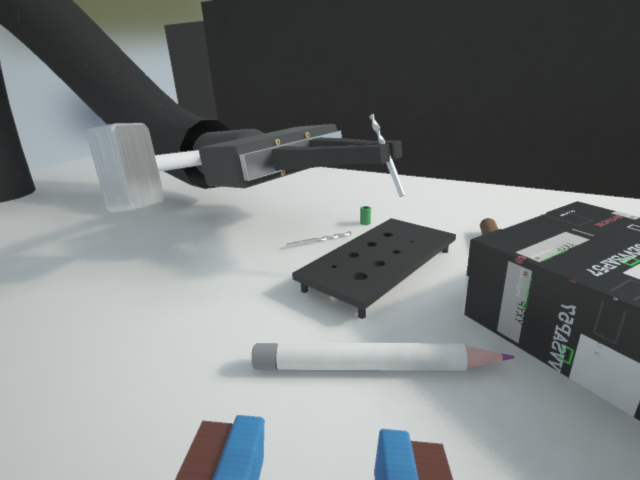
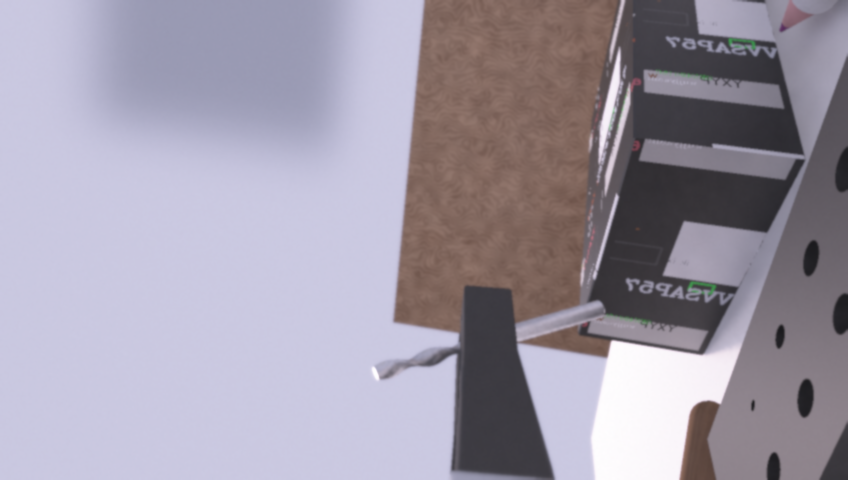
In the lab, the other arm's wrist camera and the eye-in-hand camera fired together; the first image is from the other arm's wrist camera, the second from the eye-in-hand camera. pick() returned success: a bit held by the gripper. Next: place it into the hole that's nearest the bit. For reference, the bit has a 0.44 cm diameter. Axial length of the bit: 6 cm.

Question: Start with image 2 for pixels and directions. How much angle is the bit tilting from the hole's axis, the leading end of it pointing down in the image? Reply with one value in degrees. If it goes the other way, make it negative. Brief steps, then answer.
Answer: Leading end at (601, 308)
50 mm back along its center line: (417, 361)
If it were straight, that would be at (409, 277)
The difference has a component of 76.5 px down in the image
At about 4.02 px/mm, that's 76.5 / 4.02 = 19.0 mm
Its tail end leans asin(19.0 / 50) = 22° that way, so its leading end points up in the image
=> -22
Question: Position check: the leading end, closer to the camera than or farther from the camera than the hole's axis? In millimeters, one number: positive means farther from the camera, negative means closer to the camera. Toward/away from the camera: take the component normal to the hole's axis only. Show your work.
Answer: Image 2: leading end at (601, 308), hole at (780, 336)
Image 1: leading end at (402, 196), hole at (396, 252)
Let g be the gap along the axis, d the offset away from image 2's camera, and s the offset downward in image 2
s ≈ 0.1 mm
In image 2 it looks 41.1 mm out along the axis: 0.94 g + 0.34 d = 41.1
In image 1 it looks 2.8 mm across the axis (right is positive): 1.0 d - 0.04 s = 2.8
Solving: g = 42.7 mm, d = 2.8 mm
=> 2.8
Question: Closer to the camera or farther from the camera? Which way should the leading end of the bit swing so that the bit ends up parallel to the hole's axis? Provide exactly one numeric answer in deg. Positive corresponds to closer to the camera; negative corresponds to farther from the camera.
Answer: 24
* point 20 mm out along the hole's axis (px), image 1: (397, 226)
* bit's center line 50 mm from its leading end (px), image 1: (376, 129)
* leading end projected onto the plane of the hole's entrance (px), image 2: (775, 336)
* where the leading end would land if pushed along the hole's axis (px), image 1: (400, 252)
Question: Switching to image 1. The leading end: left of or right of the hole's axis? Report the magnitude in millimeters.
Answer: right, 2.8 mm
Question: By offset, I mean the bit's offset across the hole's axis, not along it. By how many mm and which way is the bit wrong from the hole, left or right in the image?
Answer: 2.8 mm right
